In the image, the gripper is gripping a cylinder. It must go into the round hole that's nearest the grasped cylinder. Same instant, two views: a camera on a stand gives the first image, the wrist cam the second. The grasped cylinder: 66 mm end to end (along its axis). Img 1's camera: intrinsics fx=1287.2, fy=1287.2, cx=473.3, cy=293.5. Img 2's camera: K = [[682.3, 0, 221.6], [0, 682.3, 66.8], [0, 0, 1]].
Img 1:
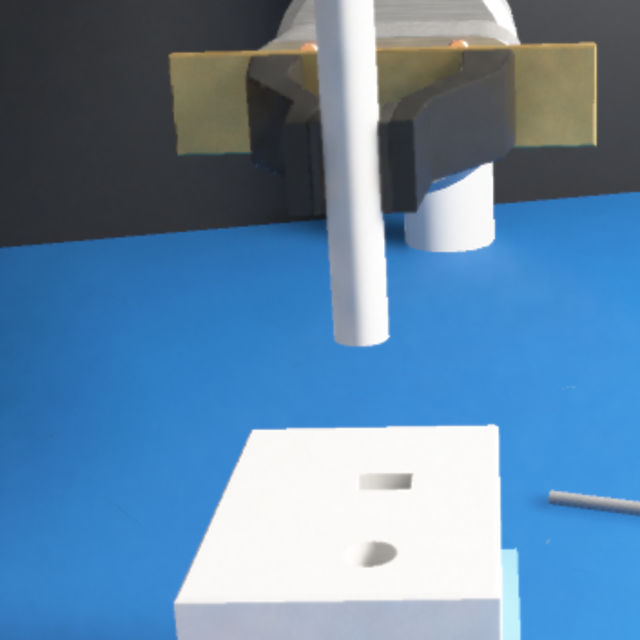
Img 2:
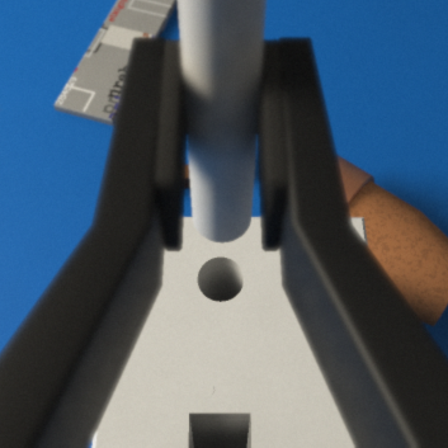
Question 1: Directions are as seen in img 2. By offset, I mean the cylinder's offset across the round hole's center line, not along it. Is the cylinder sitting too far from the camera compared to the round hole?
No

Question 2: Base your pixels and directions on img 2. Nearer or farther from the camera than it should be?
nearer

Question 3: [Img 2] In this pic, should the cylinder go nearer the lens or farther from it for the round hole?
Farther
